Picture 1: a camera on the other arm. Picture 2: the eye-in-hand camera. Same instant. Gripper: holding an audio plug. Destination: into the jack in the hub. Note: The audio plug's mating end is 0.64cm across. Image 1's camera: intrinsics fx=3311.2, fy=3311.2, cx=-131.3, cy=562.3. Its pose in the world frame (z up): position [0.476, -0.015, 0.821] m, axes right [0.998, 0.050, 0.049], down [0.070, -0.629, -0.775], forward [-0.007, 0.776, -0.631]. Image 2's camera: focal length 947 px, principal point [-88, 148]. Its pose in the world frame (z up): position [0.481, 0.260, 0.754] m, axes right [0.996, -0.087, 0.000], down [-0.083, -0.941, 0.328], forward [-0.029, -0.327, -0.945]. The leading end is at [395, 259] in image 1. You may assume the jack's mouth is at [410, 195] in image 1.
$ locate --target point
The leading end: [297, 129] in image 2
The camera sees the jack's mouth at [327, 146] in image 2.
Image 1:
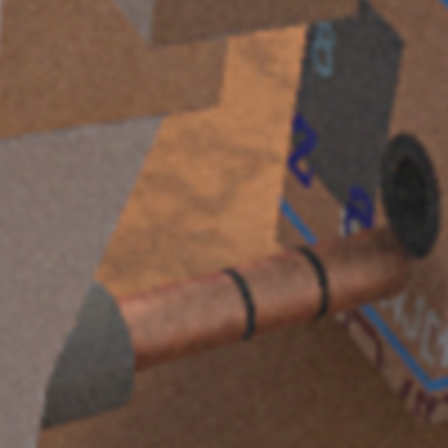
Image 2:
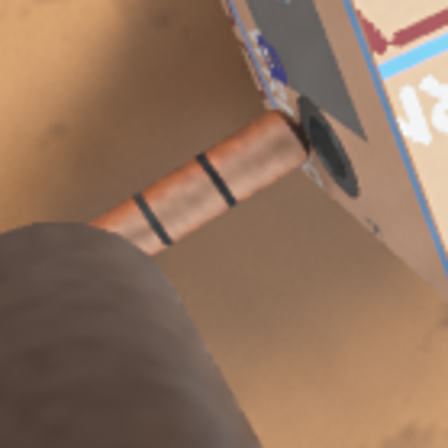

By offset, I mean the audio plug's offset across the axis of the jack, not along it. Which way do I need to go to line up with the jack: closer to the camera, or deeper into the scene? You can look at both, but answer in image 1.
Closer to the camera.
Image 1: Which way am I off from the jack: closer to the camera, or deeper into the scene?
Deeper into the scene.
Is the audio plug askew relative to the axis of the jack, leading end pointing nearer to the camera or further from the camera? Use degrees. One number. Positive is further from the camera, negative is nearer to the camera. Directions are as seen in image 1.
6.1
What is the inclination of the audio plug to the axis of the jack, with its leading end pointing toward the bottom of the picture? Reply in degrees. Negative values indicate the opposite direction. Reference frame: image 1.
-5.2
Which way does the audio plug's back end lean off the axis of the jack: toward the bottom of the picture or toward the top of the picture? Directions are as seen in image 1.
down
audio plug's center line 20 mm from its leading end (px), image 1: [200, 314]
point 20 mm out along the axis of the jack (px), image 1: [197, 230]
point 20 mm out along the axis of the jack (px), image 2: [133, 236]
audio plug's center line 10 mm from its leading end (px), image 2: [211, 183]
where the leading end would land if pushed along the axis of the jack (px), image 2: [302, 127]
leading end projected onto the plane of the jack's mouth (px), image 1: [400, 258]
